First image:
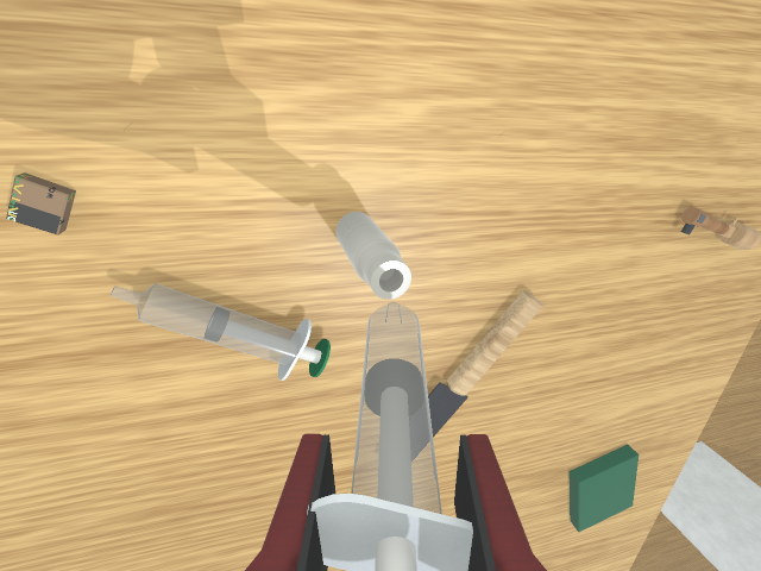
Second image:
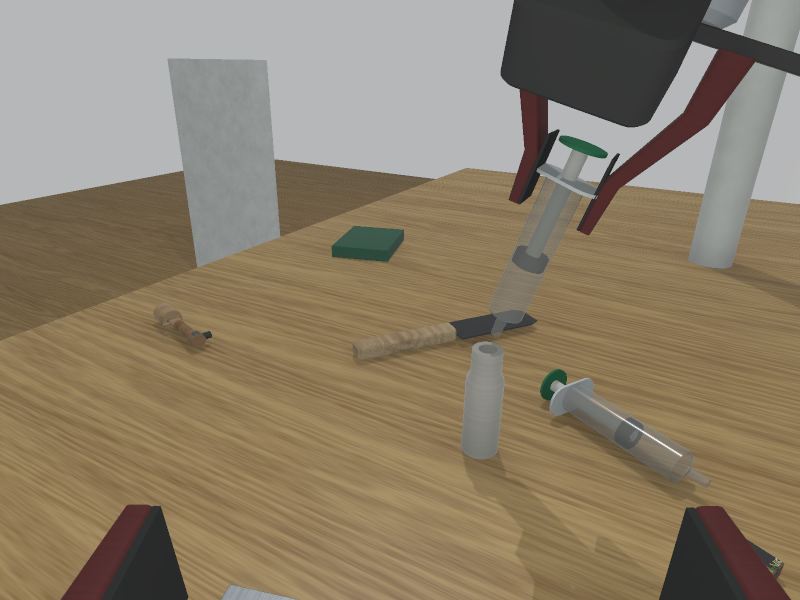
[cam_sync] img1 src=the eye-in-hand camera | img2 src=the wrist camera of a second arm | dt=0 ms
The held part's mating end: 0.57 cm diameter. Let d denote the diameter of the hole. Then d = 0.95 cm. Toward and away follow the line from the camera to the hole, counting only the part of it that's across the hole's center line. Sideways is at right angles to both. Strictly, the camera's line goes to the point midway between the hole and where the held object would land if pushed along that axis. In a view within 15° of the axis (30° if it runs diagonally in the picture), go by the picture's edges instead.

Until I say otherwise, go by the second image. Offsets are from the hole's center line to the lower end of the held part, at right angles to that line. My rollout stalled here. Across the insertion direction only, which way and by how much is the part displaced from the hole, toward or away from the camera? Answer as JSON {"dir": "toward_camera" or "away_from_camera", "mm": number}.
{"dir": "away_from_camera", "mm": 8.2}
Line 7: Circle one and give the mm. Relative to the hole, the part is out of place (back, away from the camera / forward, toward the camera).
Back, away from the camera, 8.2 mm
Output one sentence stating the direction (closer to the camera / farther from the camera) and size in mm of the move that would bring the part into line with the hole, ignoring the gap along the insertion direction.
Move it 8.2 mm closer to the camera.
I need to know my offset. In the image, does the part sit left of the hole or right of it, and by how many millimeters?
Right of it, 2.9 mm
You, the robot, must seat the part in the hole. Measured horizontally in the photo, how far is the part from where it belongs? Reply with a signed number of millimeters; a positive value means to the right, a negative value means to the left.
+2.9 mm
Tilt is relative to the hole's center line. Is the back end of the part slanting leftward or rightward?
It slants rightward.
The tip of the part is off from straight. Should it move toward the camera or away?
toward
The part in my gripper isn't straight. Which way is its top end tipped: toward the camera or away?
Toward the camera.
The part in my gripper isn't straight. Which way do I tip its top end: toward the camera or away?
Away from the camera.
